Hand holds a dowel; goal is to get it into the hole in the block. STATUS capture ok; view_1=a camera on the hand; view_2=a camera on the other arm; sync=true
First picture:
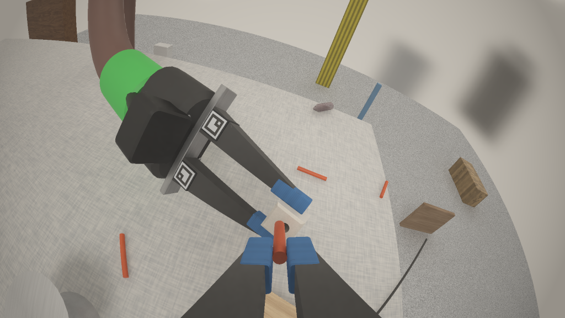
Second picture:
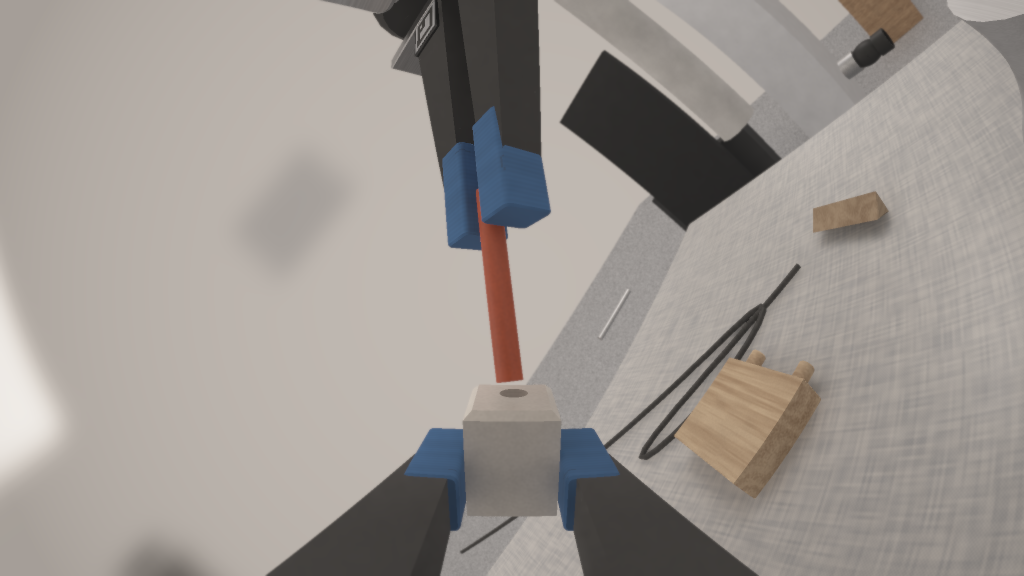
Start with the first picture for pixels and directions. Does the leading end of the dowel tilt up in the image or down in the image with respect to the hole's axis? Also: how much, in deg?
Up, 3°
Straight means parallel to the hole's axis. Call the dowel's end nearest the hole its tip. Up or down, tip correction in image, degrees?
Down 3°
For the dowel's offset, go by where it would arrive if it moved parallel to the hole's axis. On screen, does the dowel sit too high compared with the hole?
Yes
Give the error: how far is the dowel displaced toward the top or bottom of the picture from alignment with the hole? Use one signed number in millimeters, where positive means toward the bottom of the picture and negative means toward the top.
-2.4 mm
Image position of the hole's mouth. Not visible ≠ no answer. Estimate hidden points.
(284, 227)
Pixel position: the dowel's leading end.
(279, 225)
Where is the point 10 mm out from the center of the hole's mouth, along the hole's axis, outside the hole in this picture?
(279, 232)
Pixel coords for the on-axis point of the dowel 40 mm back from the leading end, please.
(279, 253)
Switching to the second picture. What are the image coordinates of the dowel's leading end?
(509, 381)
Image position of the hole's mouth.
(513, 393)
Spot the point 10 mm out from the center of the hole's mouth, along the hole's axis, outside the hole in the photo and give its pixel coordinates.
(513, 349)
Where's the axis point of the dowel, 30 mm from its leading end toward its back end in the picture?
(494, 247)
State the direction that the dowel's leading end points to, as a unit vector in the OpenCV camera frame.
[0.12, 0.97, -0.21]
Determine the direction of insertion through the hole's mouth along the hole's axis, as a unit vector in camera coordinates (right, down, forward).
[0.00, 1.00, 0.05]
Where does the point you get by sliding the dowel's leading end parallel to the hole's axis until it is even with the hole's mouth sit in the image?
(509, 397)
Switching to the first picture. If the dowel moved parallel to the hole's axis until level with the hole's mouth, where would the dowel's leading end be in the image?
(281, 223)
